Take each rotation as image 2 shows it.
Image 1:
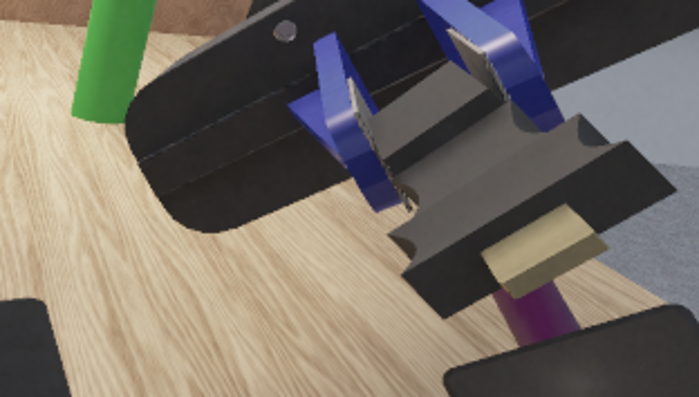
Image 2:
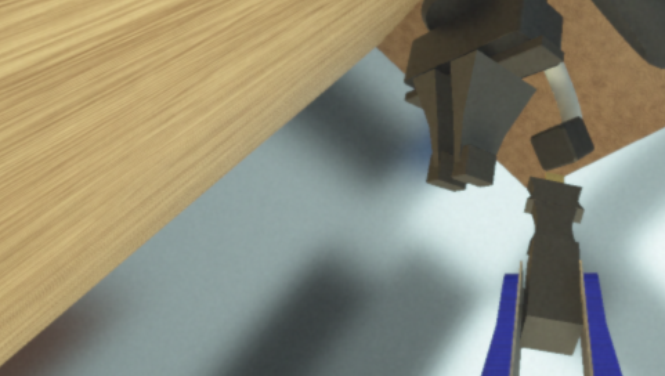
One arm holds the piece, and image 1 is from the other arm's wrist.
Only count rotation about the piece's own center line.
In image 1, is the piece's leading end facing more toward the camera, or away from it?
toward
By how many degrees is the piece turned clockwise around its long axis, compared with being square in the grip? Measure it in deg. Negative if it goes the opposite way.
12.6
